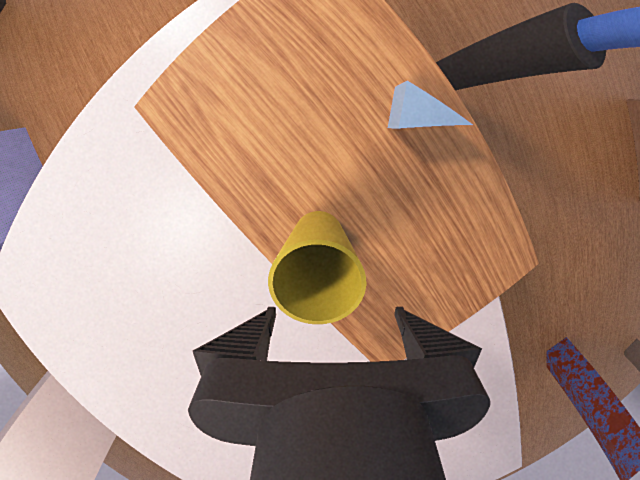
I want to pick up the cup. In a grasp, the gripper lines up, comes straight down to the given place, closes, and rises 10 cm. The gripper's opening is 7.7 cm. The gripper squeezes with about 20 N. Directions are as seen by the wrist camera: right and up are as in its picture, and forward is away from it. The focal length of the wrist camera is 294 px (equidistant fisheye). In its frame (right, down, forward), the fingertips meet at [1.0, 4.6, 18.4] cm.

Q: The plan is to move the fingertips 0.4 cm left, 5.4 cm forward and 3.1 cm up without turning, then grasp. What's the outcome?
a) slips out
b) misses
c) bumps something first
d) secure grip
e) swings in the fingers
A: c

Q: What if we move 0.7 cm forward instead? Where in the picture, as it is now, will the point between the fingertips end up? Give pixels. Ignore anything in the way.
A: [335, 309]

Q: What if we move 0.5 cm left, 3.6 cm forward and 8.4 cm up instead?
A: [326, 189]
